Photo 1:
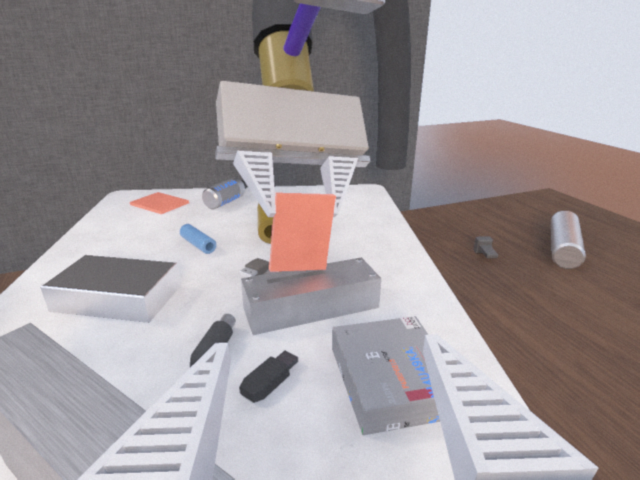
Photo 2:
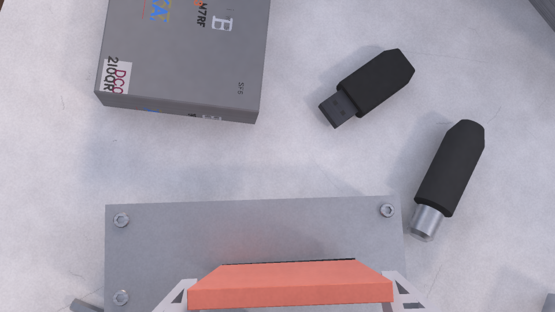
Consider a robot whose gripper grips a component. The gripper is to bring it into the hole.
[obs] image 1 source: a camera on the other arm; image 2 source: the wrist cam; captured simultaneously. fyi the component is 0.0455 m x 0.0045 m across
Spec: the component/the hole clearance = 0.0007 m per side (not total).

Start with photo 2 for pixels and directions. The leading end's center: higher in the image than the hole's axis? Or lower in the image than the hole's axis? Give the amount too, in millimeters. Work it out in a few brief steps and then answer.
Leading end at (288, 269), hole at (290, 269)
Gap along the axis ≈ 6.4 mm
Pushed straight in, it lands at (286, 268)
Its miss has a component of 1.2 px up in the image
Scale that way ≈ 2.94 px/mm
Offset = 1.2 / 2.94 = 0.4 mm
Answer: 0.4 mm higher
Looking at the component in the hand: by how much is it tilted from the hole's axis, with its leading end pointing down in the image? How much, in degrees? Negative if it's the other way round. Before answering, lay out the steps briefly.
Leading end at (288, 269)
50 mm back along its center line: (289, 289)
If it were straight, that would be at (319, 276)
The difference has a component of 12.8 px down in the image
At about 4.24 px/mm, that's 12.8 / 4.24 = 3.0 mm
Its tail end leans asin(3.0 / 50) = 3° that way, so its leading end points up in the image
Answer: -3
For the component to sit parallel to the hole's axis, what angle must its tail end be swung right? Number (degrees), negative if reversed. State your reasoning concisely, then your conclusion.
Leading end at (288, 269)
50 mm back along its center line: (289, 289)
If it were straight, that would be at (319, 276)
The difference has a component of 29.2 px left
At about 4.08 px/mm, that's 29.2 / 4.08 = 7.2 mm
Its tail end leans asin(7.2 / 50) = 8° that way, so its leading end points right
Answer: 8
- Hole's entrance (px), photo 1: (296, 276)
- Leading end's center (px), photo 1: (297, 269)
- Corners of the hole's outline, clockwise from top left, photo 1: (266, 279), (322, 269), (325, 273), (267, 283)
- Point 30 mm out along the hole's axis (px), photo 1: (295, 242)
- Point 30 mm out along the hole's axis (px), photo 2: (305, 273)
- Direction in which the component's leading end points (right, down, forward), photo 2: [0.02, 0.12, 0.99]
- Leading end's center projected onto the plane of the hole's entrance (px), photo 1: (298, 276)
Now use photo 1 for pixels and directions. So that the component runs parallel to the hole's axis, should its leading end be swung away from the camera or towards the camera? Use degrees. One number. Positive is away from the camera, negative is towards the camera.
5
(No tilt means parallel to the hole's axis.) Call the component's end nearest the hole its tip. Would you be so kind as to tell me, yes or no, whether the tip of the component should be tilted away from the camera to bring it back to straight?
Yes
